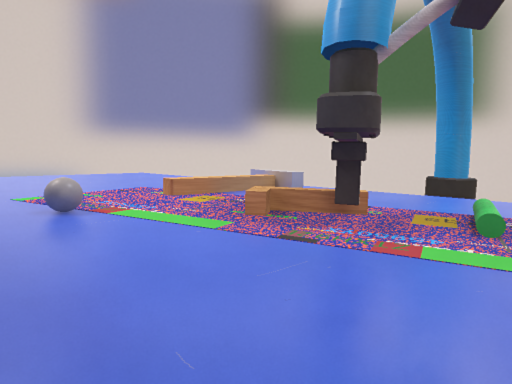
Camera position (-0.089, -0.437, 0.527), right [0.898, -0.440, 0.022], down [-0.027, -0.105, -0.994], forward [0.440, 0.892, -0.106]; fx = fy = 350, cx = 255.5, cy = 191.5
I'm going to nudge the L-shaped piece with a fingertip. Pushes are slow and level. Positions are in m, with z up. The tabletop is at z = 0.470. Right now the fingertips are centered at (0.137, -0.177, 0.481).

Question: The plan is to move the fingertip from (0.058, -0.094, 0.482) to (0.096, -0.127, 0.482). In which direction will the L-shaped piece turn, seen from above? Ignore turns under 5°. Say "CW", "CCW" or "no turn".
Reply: no turn
